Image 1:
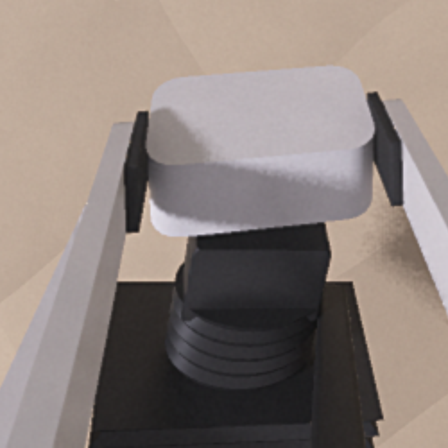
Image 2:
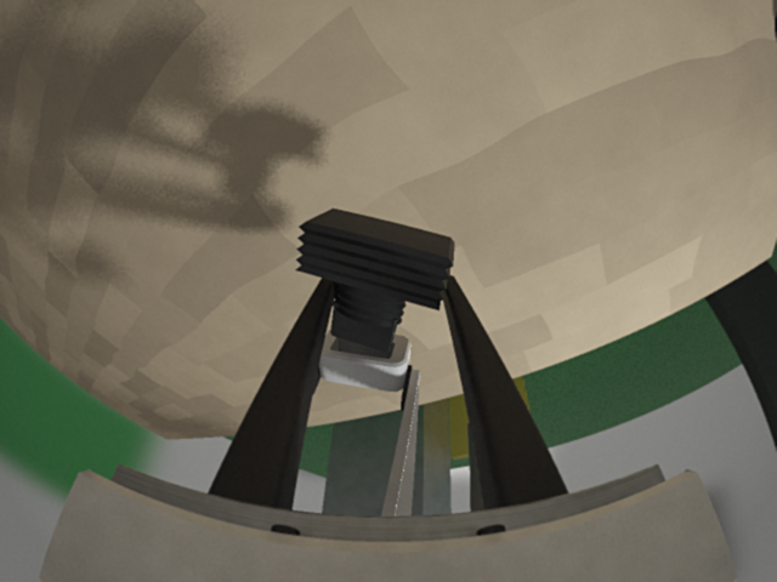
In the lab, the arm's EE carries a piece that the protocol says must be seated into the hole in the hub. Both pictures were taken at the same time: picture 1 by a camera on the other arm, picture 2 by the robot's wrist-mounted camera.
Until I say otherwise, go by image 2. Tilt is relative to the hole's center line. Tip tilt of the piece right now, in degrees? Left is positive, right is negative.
+10°

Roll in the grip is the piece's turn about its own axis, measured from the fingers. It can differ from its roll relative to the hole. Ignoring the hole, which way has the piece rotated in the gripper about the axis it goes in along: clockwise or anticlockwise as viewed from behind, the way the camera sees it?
clockwise

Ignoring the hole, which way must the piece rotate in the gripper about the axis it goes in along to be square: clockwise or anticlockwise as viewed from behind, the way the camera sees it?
anticlockwise

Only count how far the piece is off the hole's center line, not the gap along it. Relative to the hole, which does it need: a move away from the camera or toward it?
away
